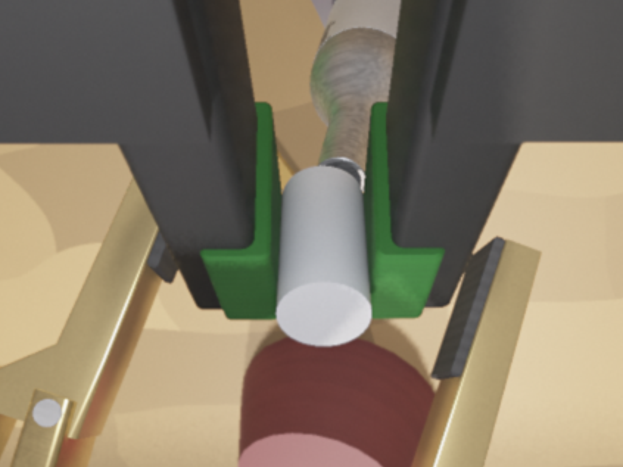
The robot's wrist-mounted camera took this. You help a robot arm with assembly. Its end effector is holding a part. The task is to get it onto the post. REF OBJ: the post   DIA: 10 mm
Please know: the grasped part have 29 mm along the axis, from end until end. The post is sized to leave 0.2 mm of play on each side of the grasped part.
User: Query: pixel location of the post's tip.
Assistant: [340, 180]

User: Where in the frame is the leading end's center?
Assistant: [322, 198]

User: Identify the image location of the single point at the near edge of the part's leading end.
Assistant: [330, 165]

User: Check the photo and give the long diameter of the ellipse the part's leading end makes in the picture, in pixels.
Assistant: 81 px

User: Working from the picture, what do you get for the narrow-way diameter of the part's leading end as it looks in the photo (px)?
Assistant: 64 px

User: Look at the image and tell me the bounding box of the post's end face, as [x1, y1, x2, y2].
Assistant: [314, 158, 366, 200]

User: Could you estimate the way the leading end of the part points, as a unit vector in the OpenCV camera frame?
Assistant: [-0.03, -0.75, 0.66]

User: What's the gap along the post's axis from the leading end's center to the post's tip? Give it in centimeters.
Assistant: 0.57 cm

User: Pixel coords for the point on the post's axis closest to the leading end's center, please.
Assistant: [335, 199]

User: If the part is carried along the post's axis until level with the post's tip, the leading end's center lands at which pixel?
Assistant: [327, 179]

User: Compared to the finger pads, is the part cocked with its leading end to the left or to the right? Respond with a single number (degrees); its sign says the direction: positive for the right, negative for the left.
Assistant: 0.0

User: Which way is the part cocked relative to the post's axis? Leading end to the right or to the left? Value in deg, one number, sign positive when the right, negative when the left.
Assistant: -9.8

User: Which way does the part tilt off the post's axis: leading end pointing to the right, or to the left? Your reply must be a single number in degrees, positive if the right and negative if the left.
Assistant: -9.8

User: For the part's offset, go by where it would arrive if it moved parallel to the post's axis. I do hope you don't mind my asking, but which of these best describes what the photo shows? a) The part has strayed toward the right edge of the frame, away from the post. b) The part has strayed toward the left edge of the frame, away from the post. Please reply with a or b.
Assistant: b

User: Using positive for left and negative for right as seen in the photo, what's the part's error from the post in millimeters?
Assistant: +2.3 mm

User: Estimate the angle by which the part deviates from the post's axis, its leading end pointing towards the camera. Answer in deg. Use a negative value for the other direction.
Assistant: -2.8

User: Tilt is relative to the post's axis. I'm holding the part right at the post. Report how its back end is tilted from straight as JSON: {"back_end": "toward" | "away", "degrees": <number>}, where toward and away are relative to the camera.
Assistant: {"back_end": "toward", "degrees": 2.8}

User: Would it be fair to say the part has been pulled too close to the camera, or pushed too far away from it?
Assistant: pushed

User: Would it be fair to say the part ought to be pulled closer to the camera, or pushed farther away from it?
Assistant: pulled

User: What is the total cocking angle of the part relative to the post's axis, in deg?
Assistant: 10.2°
